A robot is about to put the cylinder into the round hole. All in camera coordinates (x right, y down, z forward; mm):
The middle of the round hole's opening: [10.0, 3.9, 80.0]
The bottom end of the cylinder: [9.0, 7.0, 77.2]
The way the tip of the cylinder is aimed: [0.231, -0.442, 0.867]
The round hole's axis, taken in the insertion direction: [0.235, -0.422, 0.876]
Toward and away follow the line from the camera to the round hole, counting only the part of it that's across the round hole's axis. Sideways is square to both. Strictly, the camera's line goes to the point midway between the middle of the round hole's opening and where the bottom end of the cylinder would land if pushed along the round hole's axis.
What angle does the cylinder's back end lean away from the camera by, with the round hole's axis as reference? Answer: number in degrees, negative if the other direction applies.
1
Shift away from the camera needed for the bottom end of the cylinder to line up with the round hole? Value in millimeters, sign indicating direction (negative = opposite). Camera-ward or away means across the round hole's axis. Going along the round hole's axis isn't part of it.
-1.5
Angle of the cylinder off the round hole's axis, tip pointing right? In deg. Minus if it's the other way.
0
